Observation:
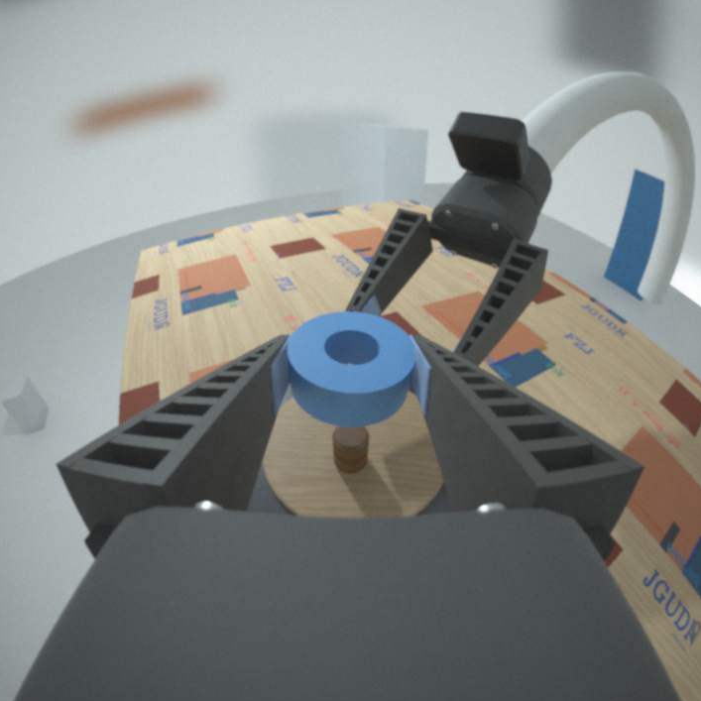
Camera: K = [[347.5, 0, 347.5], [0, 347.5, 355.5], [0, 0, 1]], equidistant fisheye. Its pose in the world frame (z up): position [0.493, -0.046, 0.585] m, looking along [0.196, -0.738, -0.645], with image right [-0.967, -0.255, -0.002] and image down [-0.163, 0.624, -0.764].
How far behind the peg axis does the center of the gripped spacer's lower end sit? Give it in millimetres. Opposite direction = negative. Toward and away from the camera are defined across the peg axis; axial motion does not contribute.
-6.0
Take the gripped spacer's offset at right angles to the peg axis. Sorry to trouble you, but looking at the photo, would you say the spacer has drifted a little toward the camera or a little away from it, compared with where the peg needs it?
toward
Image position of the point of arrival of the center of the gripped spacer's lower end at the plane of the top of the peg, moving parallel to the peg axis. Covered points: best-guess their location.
(349, 443)
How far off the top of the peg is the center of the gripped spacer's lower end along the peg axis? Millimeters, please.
46.0 mm
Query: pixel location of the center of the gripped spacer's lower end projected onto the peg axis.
(351, 371)
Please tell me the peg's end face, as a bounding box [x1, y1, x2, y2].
[335, 422, 365, 446]
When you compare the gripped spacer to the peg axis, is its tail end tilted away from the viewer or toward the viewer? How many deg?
0 degrees
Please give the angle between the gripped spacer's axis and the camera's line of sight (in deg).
46 degrees
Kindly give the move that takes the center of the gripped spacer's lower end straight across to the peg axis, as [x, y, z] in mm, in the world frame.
[0.8, -6.0, 0.0]
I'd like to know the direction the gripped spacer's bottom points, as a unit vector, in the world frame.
[0.05, 0.02, -1.00]
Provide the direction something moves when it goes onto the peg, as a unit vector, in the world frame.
[0.00, 0.00, -1.00]
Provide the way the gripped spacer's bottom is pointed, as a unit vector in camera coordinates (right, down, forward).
[-0.05, 0.76, 0.64]
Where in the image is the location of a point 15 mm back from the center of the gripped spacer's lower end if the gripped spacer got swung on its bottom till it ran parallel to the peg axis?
(349, 354)
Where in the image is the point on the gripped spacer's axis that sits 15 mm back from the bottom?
(351, 354)
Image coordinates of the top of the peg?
(350, 434)
